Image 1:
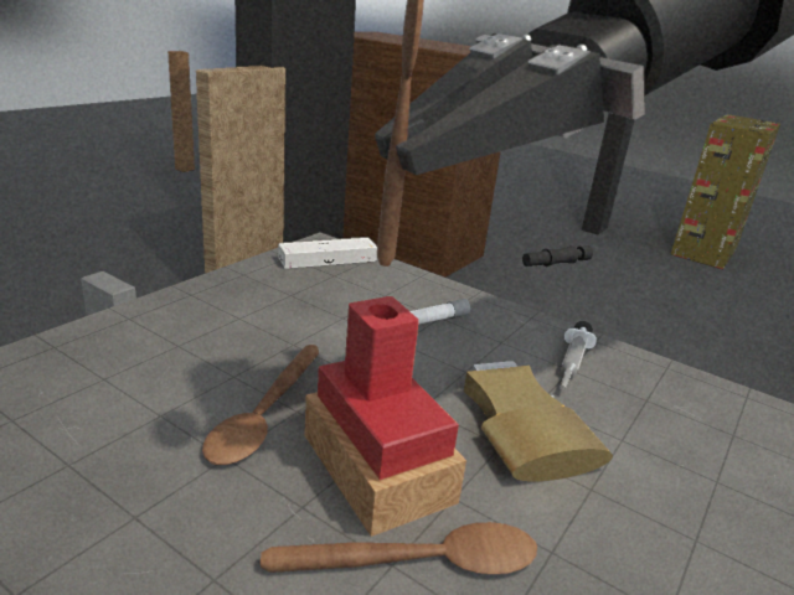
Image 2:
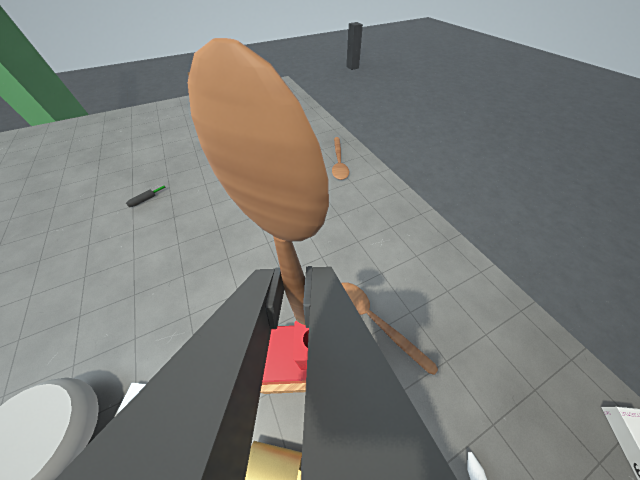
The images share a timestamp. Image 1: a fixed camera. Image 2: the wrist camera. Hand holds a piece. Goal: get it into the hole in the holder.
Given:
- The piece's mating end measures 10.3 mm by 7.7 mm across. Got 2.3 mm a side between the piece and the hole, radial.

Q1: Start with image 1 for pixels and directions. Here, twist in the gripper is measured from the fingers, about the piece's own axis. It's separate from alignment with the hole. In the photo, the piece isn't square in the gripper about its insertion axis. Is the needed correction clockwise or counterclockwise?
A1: Counterclockwise
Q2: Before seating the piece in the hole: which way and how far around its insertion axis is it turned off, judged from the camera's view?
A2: clockwise 26.1°
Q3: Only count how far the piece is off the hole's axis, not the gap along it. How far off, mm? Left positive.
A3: 1.4 mm
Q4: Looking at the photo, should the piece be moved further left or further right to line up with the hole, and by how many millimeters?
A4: Further right, 1.4 mm
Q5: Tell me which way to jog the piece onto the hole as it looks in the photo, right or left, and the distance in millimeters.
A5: Right, 1.4 millimeters
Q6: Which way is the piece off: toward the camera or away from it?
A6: Toward the camera, 5.2 mm.
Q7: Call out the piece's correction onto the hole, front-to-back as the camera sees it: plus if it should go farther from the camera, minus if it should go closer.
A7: +5.2 mm
